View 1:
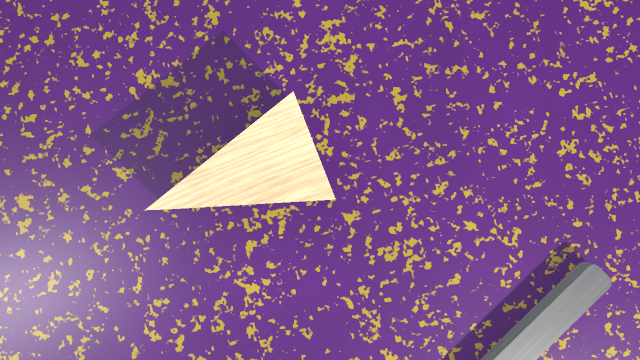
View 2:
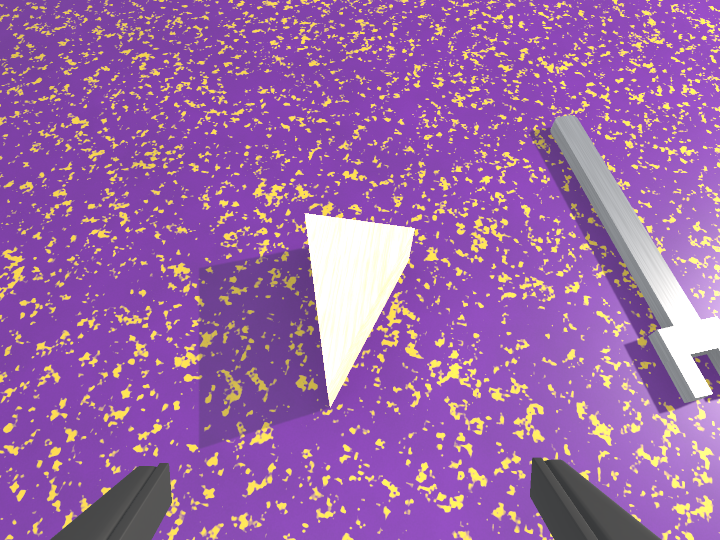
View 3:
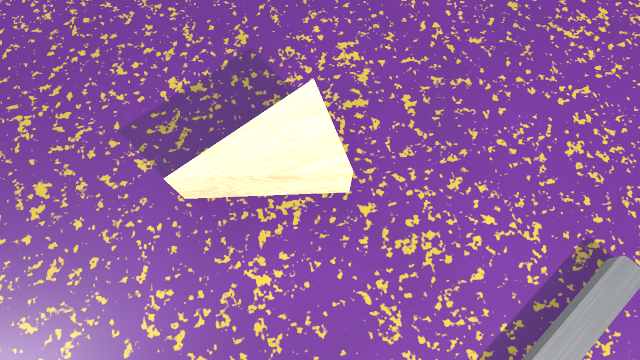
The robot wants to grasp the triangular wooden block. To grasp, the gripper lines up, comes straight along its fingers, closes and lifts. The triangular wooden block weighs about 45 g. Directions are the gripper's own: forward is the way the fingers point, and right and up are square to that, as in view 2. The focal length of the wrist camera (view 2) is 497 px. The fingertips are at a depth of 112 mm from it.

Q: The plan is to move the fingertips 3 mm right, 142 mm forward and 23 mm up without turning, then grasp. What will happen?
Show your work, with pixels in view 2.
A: Open fingertips: (275, 267) and (438, 266)
Their height above the table: 20 mm
Way in: clear.
The fingers overlap it by 19 mm from their tips.
Width at the pads: 45 mm
Once gripped, the pads press on it about 20° from head-on.
Weight: about 45 g
Center of mass: (350, 285)
The pads can hold that.
Answer: It's held firmly, and lifts cleanly.

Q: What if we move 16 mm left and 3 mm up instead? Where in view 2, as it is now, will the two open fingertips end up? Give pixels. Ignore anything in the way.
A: (97, 469) and (460, 463)

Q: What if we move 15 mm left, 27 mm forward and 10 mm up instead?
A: (147, 389) and (442, 385)

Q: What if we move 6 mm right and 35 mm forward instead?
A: (232, 410) and (507, 406)

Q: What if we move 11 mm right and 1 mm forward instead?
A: (220, 478) and (574, 472)
